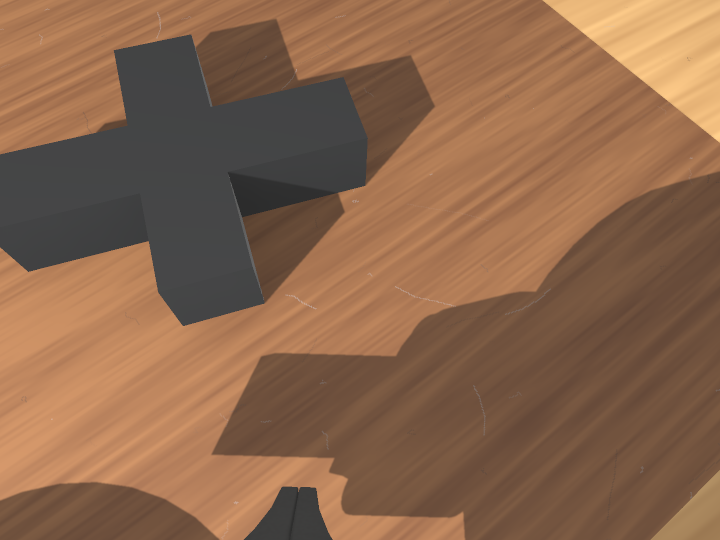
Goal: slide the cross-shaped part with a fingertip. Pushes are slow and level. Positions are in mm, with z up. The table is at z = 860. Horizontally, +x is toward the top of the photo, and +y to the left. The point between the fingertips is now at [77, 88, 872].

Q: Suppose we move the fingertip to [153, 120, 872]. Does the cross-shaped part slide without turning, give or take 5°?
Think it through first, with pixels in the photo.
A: The push goes from [299, 502] to [189, 184].
In the photo, it goes mostly up.
The center of mass is at [187, 173].
The push's line passes through the center of mass.
Pushing up, through the center of mass, slides it with almost no turn.
Answer: Yes
